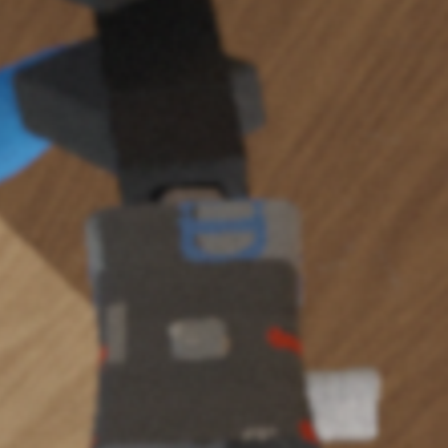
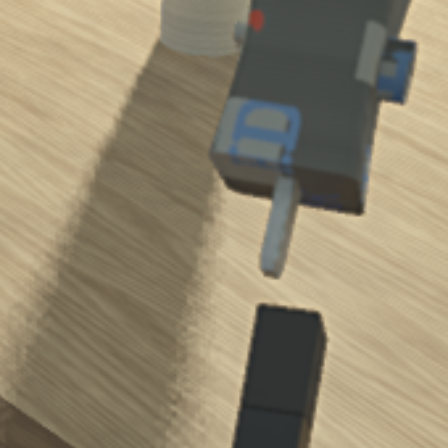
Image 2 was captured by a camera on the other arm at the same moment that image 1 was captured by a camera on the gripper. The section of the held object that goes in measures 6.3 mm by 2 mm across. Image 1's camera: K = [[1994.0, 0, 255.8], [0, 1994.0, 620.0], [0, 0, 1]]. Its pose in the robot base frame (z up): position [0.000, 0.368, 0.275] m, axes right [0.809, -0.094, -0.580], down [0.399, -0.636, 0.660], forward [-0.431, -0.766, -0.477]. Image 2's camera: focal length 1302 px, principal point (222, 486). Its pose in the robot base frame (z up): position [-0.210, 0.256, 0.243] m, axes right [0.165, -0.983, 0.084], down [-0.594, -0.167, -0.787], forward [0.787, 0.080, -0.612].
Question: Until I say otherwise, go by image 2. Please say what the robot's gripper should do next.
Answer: Tilt the held object's back end 3 deg left and 5 deg away from the camera, pivoting on its leading end. Shift the held object 0.34 cm right and 0.06 cm toward the camera. Then slide it straight in.
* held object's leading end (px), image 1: (192, 197)
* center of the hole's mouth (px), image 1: (186, 197)
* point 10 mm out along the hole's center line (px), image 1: (200, 273)
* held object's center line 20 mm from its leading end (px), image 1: (201, 373)
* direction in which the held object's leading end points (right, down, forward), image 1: [-0.05, -0.80, 0.60]
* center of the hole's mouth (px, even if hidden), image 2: (294, 319)
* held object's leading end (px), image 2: (269, 274)
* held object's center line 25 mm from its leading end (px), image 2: (321, 42)
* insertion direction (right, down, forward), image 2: [-0.17, 0.98, -0.10]
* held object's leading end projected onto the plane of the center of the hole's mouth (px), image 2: (262, 315)
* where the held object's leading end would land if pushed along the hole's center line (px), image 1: (186, 164)
